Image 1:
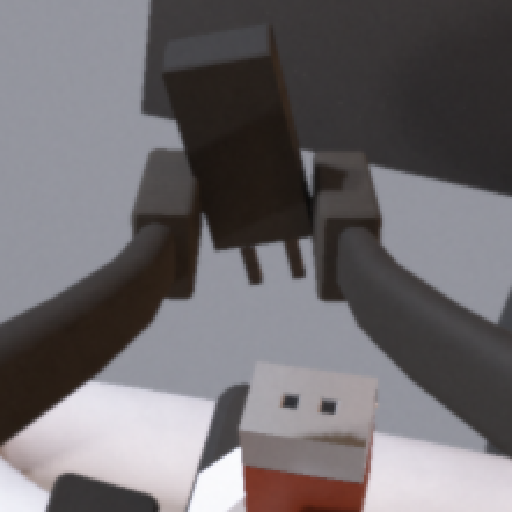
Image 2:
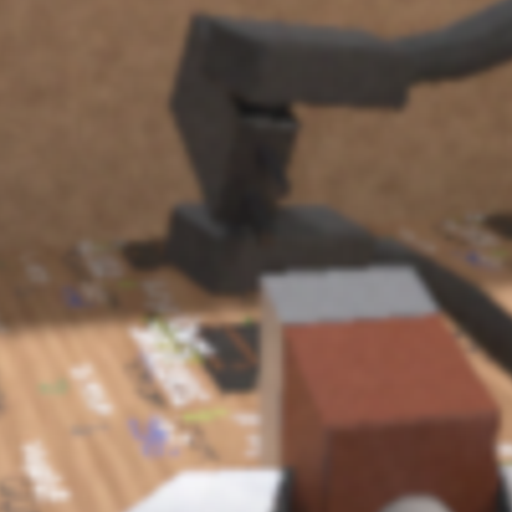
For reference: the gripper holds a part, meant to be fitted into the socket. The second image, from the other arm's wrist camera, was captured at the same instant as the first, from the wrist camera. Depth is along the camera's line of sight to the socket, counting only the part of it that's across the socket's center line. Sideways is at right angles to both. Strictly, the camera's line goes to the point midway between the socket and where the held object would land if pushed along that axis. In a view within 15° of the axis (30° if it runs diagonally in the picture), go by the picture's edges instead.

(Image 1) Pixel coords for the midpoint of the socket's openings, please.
(309, 403)
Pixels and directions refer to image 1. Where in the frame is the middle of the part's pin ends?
(277, 277)
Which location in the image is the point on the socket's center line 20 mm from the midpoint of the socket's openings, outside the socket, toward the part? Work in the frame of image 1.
(309, 305)
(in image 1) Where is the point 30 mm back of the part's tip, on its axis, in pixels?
(220, 62)
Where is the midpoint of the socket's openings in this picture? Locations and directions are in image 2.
(333, 373)
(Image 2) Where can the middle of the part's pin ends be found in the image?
(275, 217)
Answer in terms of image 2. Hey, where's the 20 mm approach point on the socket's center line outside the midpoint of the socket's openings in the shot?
(287, 273)
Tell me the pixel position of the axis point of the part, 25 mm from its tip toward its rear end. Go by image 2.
(219, 91)
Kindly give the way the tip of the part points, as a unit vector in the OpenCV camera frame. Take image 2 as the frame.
[0.30, 0.38, -0.87]
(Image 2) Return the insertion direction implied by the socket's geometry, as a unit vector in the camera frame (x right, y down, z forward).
[0.25, 0.20, -0.95]
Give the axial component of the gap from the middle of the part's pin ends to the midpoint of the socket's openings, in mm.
24 mm
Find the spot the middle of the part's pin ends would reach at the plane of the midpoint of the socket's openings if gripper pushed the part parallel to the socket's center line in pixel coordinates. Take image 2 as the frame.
(328, 326)
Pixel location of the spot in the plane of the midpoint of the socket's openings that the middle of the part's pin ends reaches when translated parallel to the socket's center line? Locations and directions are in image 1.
(281, 396)
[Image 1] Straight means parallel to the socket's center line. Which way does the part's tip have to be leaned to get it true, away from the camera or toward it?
Away
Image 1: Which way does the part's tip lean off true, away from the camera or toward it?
Toward
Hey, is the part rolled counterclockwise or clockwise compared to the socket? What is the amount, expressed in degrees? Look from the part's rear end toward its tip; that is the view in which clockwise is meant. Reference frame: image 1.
Counterclockwise, 11°
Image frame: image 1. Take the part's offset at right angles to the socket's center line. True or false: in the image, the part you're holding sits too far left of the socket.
True
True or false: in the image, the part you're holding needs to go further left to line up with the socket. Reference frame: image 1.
False
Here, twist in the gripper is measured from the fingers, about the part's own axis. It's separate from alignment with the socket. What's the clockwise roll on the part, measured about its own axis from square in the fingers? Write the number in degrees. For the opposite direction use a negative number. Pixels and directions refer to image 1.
+1
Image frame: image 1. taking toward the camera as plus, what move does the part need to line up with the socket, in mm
+1 mm
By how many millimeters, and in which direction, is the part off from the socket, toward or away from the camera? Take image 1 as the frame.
1 mm away from the camera
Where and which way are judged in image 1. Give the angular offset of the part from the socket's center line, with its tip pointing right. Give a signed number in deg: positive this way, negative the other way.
+10
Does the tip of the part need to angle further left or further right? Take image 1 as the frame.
Further left
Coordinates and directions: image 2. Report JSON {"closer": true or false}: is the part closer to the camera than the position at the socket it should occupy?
{"closer": true}
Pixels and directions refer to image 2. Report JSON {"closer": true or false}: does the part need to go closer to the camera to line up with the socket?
{"closer": false}
